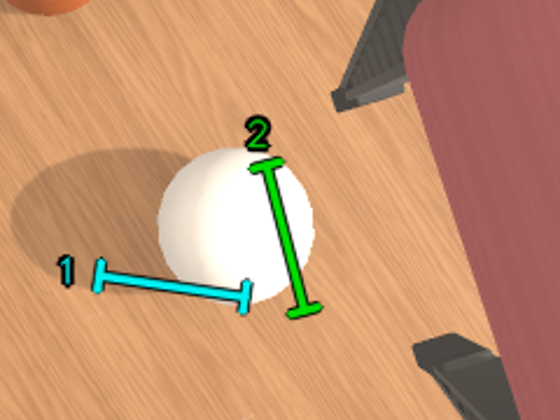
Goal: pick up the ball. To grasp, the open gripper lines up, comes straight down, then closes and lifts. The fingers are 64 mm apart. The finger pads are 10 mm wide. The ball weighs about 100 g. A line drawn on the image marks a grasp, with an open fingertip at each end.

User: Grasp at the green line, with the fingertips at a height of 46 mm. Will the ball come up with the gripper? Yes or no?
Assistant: No
